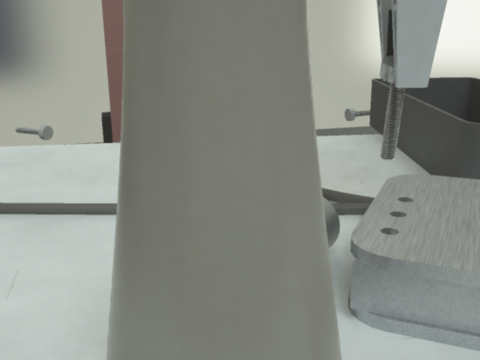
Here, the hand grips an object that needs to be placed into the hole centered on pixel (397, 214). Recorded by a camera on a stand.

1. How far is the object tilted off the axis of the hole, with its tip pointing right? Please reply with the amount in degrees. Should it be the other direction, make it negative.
-4
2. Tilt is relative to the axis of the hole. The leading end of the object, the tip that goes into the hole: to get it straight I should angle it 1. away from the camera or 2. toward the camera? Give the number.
2
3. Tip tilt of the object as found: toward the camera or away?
As found, the tip is tilted 16° away from the camera.
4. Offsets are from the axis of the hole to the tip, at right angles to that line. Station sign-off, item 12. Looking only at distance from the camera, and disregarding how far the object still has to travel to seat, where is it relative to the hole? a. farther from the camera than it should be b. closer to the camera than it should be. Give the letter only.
b
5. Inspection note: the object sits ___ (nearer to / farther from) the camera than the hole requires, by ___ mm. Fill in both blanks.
Nearer to, 8.6 mm
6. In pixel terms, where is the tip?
(387, 157)
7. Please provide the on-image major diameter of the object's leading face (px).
15
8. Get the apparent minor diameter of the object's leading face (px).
7
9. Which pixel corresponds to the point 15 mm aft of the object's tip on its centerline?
(393, 117)
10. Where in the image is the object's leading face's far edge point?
(387, 153)
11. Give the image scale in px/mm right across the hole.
2.8
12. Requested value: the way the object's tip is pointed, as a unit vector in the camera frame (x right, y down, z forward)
[0.02, 0.84, 0.54]
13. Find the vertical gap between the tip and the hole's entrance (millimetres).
23.3
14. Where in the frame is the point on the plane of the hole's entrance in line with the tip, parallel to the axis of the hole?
(383, 221)
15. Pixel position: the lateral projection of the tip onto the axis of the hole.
(402, 152)
